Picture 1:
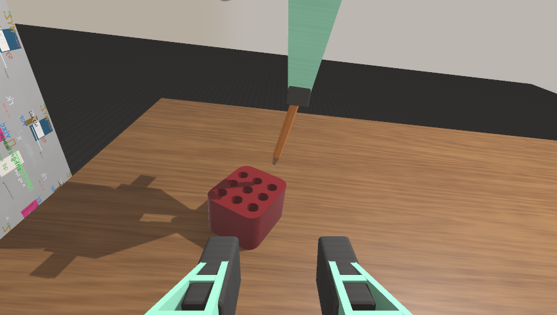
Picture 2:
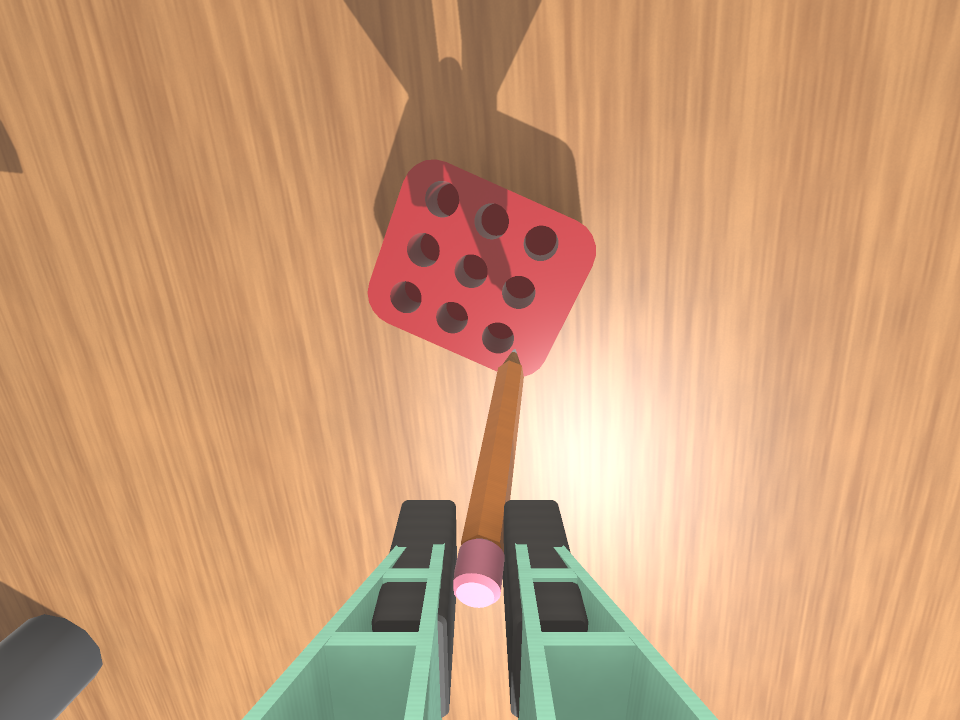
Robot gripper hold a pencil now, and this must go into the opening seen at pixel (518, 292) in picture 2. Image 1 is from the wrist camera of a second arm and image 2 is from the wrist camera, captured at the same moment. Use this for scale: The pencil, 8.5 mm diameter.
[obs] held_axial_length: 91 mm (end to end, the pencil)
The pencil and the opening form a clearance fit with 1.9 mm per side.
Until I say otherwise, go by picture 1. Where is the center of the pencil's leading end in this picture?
[272, 167]
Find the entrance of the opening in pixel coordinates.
[257, 181]
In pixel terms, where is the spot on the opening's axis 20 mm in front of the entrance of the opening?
[258, 166]
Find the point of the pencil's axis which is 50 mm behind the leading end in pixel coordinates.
[286, 127]
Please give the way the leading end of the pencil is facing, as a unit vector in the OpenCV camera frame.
[-0.28, 0.79, 0.54]
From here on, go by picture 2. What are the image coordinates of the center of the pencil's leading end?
[514, 350]
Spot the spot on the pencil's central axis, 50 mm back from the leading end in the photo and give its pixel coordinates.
[499, 443]
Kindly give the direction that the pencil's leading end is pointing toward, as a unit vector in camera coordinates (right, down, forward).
[0.14, -0.47, 0.87]
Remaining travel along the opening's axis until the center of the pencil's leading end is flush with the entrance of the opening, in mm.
21 mm
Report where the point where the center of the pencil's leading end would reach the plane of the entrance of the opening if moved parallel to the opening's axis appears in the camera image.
[517, 333]
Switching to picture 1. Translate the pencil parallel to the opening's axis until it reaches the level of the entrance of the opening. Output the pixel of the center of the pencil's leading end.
[270, 183]
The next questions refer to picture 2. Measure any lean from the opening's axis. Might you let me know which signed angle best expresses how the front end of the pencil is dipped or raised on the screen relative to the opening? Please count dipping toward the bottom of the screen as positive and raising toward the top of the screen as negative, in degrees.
-10.3°
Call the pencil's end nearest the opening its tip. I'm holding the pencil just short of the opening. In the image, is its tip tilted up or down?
Up
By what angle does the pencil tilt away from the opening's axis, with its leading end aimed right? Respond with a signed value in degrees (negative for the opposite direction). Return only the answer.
1.2
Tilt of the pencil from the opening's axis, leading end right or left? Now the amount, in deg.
Right, 1.2 deg
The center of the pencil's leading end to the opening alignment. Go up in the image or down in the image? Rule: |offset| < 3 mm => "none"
Up
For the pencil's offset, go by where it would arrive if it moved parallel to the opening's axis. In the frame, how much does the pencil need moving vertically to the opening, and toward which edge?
16 mm, toward the top edge
